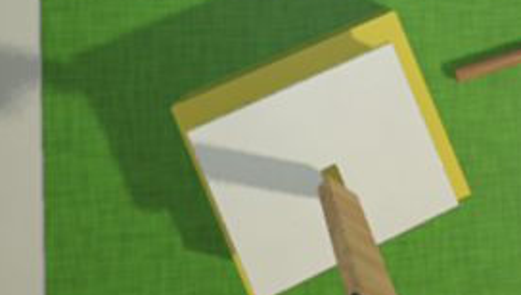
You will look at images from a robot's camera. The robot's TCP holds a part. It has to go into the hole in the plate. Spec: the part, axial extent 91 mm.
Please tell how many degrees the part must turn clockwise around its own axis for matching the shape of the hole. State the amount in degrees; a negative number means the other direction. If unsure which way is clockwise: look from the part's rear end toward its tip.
30

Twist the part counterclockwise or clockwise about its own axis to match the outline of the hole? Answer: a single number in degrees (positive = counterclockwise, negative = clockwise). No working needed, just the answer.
-30

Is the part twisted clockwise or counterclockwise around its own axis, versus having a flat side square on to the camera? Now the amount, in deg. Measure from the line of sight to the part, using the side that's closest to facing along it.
35 degrees counterclockwise

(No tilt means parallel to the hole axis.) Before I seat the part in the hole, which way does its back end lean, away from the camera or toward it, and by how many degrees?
Away from the camera, by 10 degrees.

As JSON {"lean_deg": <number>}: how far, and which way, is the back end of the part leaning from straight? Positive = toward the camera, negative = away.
{"lean_deg": -10}
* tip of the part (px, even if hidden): (336, 191)
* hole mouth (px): (335, 185)
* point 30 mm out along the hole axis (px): (338, 218)
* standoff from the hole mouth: 3.7 mm
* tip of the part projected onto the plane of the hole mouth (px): (336, 187)
